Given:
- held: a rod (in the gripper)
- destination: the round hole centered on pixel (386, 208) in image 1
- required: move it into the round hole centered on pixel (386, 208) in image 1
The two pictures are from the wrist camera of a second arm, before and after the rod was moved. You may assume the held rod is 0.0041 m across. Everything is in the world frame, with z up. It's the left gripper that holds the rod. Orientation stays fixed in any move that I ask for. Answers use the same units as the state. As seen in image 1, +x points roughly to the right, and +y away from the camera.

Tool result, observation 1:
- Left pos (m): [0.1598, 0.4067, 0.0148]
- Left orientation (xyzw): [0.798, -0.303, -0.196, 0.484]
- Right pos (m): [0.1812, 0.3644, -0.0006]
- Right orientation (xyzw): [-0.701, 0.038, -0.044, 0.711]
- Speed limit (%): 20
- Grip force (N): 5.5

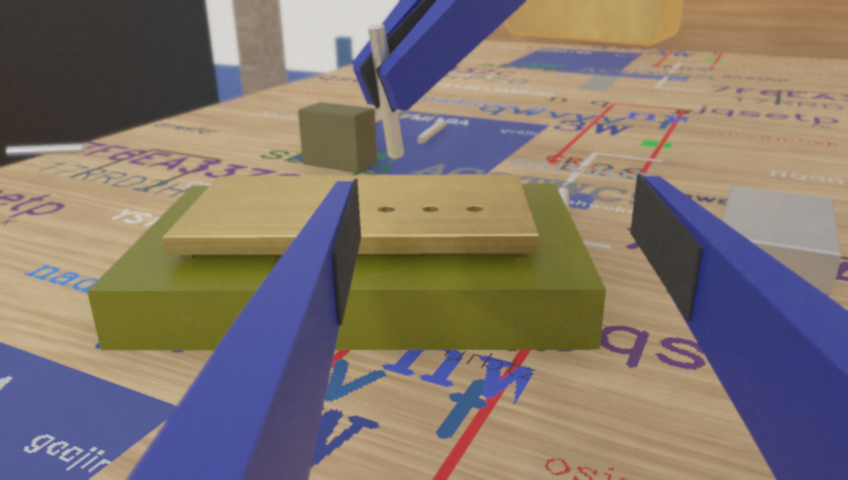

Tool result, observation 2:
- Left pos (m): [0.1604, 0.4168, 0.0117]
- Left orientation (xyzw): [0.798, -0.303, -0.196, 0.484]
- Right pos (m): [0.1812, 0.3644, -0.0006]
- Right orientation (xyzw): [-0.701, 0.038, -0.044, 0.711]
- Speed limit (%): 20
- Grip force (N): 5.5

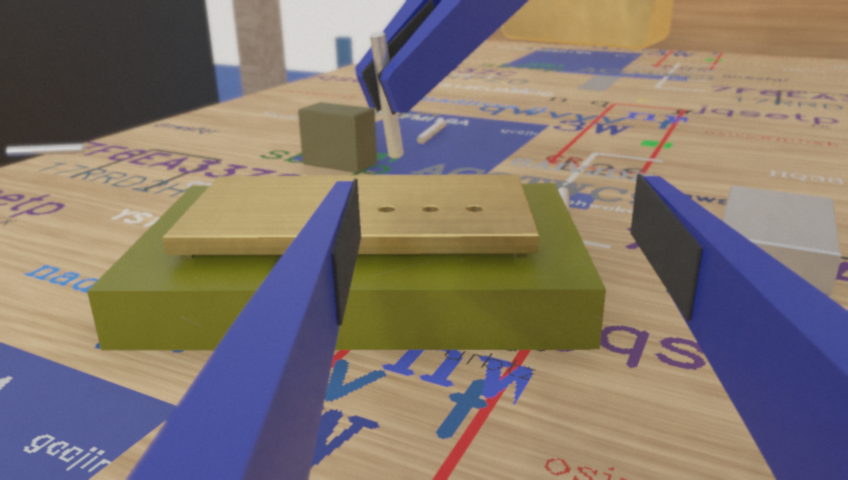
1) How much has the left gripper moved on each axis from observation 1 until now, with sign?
[0.0006, 0.0101, -0.0031]
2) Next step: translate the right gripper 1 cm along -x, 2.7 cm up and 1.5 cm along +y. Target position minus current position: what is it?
[-0.0100, 0.0150, 0.0270]
